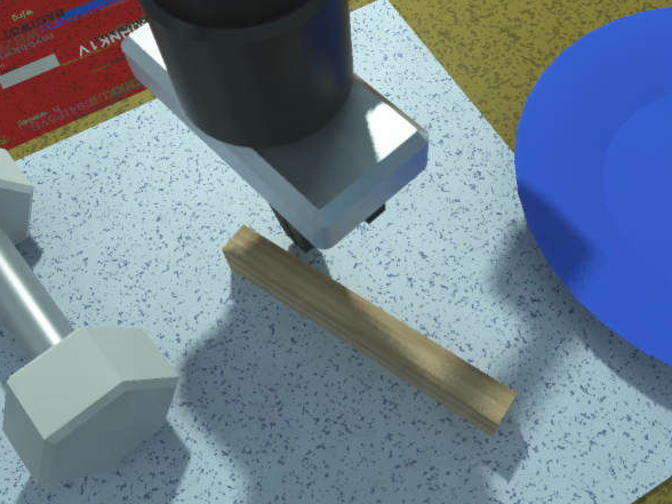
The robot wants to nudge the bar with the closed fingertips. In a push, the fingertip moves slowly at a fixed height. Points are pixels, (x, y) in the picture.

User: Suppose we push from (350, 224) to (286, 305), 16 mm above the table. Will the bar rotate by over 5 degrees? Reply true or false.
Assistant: true
